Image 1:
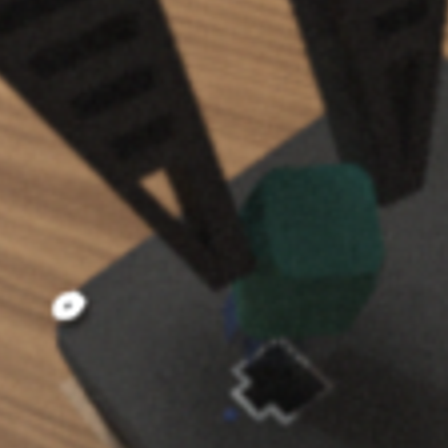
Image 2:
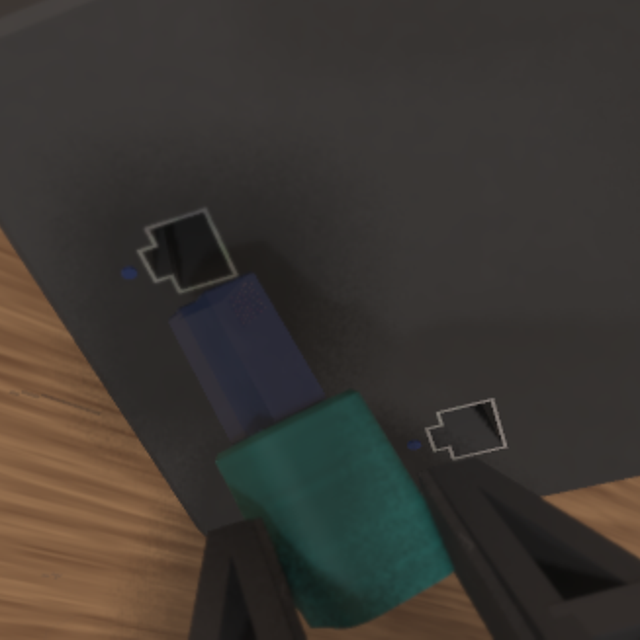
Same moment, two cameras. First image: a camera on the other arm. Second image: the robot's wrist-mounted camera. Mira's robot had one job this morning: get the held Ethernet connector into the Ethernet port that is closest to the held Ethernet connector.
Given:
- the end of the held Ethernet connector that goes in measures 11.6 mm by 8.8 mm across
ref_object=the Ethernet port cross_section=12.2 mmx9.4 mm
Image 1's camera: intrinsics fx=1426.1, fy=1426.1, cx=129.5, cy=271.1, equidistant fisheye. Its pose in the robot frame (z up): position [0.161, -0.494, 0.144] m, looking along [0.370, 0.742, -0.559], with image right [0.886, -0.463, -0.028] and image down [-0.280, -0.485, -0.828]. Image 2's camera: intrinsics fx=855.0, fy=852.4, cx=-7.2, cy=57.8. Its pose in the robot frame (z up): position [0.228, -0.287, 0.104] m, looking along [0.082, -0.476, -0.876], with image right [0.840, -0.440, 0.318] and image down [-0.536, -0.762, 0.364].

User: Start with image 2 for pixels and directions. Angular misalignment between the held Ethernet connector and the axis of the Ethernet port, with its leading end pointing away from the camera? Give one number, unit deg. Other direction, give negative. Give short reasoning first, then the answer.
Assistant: If it were straight, the held Ethernet connector would be seen about 49° from end-on
It's seen about 81° from end-on
Its rear end leans 81 - 49 = 32° away from the camera, so its leading end points toward the camera
So: -32

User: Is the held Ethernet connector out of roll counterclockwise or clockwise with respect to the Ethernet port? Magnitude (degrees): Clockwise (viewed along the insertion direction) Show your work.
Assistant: Across its leading end, its midline runs from (180, 310) to (243, 283)
Matched to the Ethernet port, that would run from (179, 314) to (245, 279)
So it's rolled about 27° clockwise
So: clockwise, 27 deg

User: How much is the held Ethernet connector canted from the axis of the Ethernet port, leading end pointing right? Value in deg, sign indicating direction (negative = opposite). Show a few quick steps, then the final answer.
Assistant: Leading end at (212, 297)
30 mm back along its center line: (363, 568)
If it were straight, that would be at (277, 557)
The difference has a component of 88.9 px right
At about 10.84 px/mm, that's 88.9 / 10.84 = 8.2 mm
Its rear end leans asin(8.2 / 30) = 16° that way, so its leading end points left
So: -16

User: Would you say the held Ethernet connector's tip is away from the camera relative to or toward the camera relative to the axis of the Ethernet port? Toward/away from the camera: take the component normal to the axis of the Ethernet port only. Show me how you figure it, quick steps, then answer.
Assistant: Image 2: leading end at (212, 297), Ethernet port at (191, 252)
Image 1: leading end at (265, 324), Ethernet port at (282, 378)
Let g be the gap along the axis, d the offset away from image 2's camera, and s the offset to the right in image 2
s ≈ 1.2 mm
In image 2 it looks 5.5 mm out along the axis: 0.73 g + 0.69 d = 5.5
In image 1 it looks 7.3 mm out along the axis: 0.67 g - 0.74 d + 0.07 s = 7.3
Solving: g = 9.0 mm, d = -1.6 mm
So: toward

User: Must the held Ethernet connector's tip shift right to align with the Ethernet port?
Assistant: no
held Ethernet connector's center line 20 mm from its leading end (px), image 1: (298, 264)
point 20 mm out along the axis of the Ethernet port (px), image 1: (236, 280)
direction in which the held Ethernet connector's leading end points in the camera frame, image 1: [-0.11, 0.39, 0.92]
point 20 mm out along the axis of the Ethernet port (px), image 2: (223, 386)
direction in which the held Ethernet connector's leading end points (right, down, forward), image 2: [-0.39, -0.79, 0.48]
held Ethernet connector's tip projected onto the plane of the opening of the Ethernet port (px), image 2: (199, 242)
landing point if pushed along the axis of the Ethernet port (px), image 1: (285, 367)

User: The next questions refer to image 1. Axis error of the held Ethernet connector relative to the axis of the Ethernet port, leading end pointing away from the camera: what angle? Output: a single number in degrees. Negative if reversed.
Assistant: 30

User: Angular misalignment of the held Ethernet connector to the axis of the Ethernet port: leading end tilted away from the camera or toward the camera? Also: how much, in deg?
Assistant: away, 30 deg
